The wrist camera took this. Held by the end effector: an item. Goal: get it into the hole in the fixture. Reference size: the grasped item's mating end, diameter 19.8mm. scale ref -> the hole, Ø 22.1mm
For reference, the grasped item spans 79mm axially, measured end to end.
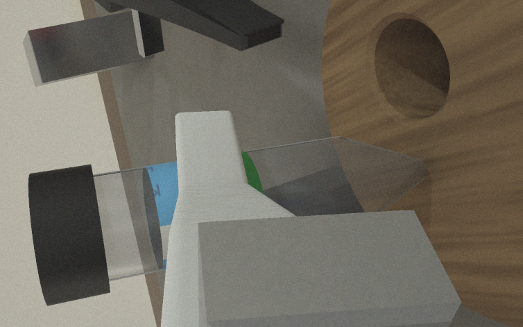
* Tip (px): (418, 169)
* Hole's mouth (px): (403, 71)
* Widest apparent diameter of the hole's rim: 103 px
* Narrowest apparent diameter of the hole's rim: 72 px
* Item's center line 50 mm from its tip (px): (195, 210)
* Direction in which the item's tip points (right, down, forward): [0.96, -0.14, 0.25]
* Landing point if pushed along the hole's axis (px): (426, 166)
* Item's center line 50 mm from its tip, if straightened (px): (211, 248)

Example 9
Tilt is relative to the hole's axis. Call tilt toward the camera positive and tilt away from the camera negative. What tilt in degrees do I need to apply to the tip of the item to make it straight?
-6°
